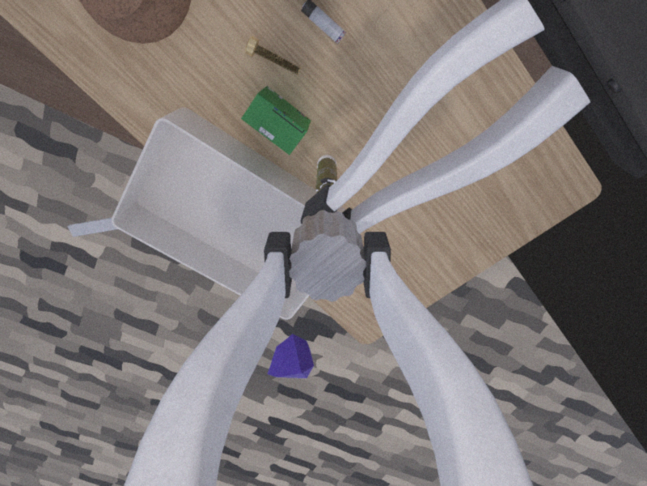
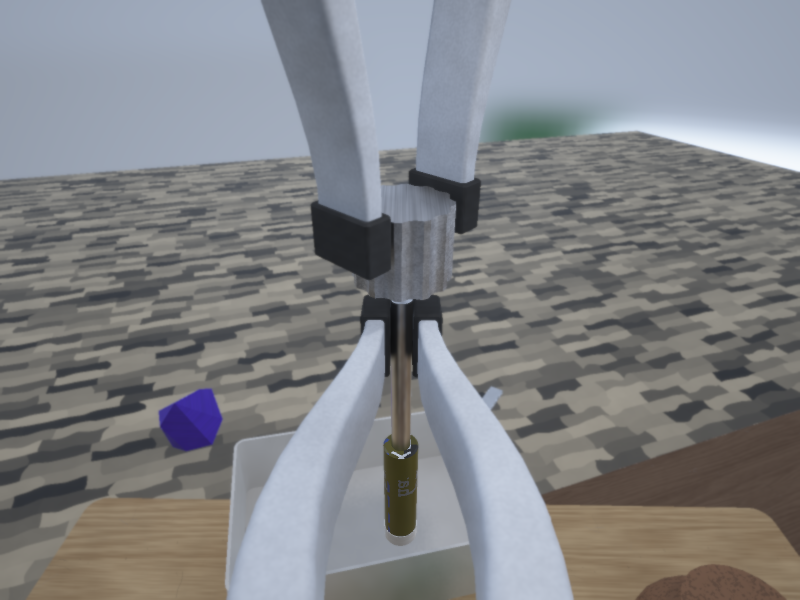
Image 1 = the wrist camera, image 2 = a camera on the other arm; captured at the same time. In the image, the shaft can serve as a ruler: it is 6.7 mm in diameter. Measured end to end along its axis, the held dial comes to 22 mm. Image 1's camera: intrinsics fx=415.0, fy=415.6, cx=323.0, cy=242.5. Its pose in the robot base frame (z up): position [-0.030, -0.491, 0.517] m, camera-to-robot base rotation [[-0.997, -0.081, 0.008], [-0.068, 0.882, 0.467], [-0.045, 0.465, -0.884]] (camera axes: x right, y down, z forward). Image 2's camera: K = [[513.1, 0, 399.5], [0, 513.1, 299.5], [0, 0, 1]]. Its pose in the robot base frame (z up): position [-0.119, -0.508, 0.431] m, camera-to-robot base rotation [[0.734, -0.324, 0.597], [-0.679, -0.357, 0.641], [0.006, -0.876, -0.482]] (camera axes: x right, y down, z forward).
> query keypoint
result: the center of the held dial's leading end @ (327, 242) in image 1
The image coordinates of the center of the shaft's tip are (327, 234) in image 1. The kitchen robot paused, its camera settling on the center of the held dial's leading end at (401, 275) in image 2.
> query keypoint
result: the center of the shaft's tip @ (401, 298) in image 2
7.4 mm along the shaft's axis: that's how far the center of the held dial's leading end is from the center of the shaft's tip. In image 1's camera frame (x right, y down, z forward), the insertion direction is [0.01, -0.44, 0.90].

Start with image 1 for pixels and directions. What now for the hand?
It's lined up and straight, so push it straight on.
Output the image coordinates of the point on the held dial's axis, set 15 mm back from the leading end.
(327, 259)
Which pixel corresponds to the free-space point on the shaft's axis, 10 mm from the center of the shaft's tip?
(327, 245)
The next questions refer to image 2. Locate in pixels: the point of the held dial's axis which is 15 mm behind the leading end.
(401, 226)
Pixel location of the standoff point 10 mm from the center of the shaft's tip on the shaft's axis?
(401, 267)
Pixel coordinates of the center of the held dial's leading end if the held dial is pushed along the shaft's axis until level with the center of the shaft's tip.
(401, 298)
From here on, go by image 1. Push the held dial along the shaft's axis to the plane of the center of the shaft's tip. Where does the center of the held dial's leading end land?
(327, 234)
